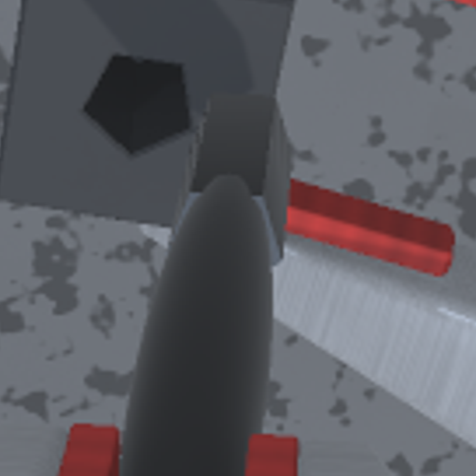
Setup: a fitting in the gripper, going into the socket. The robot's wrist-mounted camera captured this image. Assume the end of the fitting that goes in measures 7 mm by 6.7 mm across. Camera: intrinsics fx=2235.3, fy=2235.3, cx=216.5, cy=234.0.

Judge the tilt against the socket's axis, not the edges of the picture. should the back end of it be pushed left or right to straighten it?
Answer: right
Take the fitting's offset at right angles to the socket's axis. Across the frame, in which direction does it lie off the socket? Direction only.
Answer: right
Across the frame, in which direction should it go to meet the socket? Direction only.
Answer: left
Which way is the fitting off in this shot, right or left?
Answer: It's off to the right.
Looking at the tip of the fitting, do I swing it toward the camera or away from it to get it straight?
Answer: Toward
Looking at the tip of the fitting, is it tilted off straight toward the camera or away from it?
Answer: Away
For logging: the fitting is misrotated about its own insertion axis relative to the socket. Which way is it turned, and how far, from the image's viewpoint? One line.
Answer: counterclockwise 9 degrees
